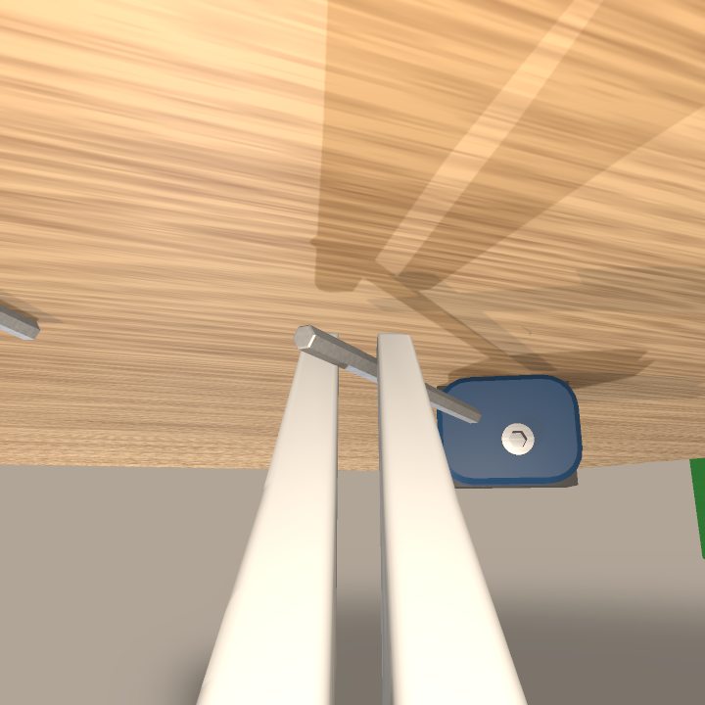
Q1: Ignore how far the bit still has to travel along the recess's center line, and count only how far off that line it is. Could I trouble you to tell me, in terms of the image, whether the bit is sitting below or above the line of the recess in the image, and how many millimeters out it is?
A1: Above, 4.8 mm
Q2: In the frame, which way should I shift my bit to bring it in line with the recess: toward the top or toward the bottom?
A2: bottom
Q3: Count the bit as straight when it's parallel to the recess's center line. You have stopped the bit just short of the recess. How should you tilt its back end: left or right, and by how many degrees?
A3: Right, 19°
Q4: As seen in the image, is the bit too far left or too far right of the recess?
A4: Too far left
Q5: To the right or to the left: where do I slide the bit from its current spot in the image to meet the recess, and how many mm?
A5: To the right, 10.9 mm
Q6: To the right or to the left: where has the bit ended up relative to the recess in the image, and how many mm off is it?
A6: To the left, 10.9 mm
